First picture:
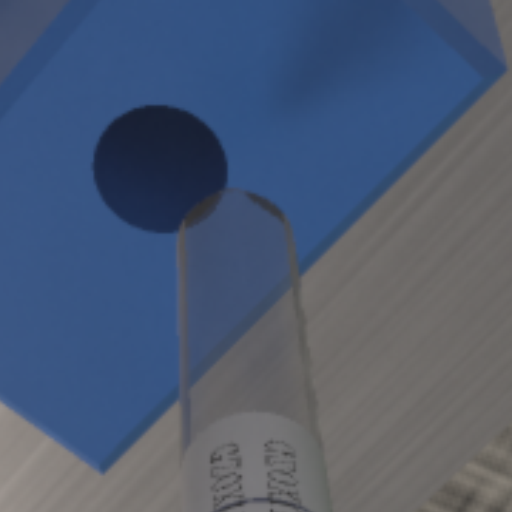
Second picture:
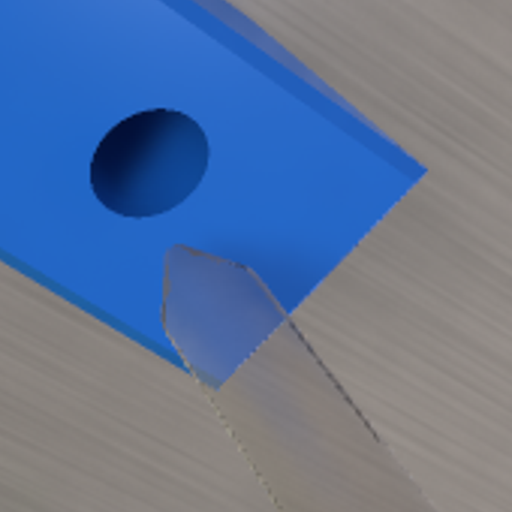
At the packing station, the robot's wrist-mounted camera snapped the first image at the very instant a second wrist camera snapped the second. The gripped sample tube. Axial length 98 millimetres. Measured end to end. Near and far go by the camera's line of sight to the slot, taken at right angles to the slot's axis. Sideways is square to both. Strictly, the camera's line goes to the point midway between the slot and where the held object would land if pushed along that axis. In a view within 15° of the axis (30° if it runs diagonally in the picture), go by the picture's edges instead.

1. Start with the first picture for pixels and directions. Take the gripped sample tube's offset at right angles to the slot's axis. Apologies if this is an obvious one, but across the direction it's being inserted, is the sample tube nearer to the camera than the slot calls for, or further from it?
nearer
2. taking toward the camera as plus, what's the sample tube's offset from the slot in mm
+1.2 mm
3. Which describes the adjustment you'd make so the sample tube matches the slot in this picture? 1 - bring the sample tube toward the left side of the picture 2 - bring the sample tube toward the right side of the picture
1
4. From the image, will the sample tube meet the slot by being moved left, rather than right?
Yes
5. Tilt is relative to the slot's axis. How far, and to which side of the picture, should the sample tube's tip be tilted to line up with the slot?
3° to the right
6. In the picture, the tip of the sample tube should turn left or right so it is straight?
right
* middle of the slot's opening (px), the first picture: (160, 170)
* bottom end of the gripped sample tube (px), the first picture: (232, 200)
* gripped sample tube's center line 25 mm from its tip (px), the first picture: (242, 325)
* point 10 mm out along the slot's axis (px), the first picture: (155, 214)
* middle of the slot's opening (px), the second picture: (149, 164)
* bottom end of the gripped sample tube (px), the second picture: (176, 254)
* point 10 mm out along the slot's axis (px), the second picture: (183, 206)
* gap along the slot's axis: 7.6 mm
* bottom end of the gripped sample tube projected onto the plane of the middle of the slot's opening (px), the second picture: (151, 221)
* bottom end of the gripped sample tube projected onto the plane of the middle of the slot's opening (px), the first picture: (233, 167)
